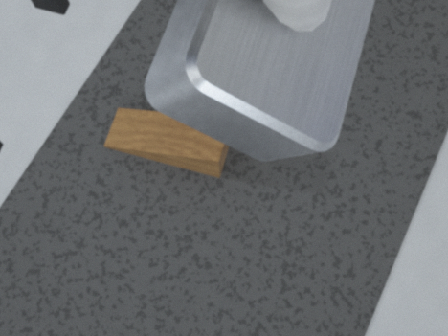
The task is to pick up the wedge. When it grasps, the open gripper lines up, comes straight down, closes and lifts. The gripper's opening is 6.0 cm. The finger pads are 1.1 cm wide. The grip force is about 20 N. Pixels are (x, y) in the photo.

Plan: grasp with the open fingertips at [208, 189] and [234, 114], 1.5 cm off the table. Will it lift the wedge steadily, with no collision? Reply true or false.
true
